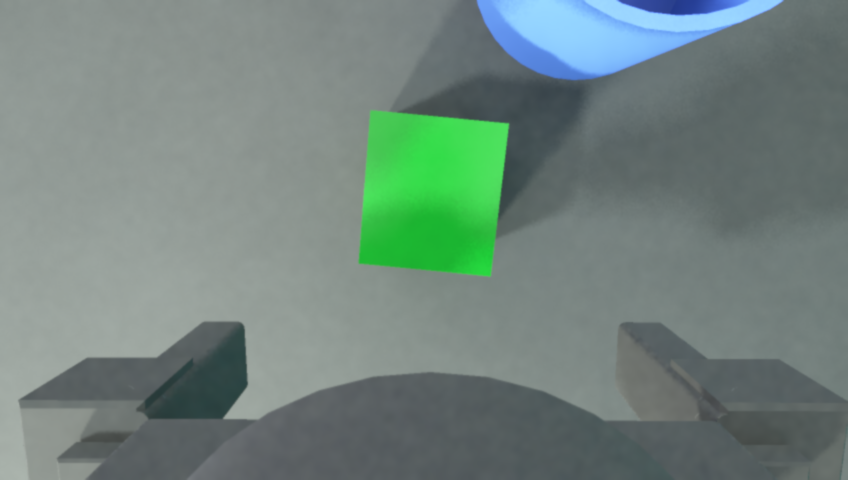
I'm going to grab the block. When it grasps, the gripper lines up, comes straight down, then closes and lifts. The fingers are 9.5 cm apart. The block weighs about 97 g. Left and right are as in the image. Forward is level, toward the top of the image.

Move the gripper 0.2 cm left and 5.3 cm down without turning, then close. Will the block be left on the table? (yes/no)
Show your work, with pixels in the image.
Open fingertips: [289, 299] and [561, 299]
Their height above the table: 3.7 cm
Way in: clear.
Between the pads: nothing. They close 0.3 cm to the side of it.
Answer: yes

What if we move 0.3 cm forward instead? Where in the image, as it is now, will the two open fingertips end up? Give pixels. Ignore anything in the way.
[245, 344] and [617, 345]

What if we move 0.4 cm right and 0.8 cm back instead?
[262, 384] and [629, 385]

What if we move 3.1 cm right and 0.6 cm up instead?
[364, 365] and [753, 367]

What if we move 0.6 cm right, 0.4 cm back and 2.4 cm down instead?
[292, 339] and [608, 340]

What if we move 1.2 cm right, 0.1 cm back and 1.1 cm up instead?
[283, 377] and [684, 378]

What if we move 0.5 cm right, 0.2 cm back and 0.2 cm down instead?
[270, 359] and [634, 360]

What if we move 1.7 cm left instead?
[182, 355] and [551, 356]

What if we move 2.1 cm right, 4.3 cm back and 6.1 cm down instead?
[359, 405] and [613, 406]
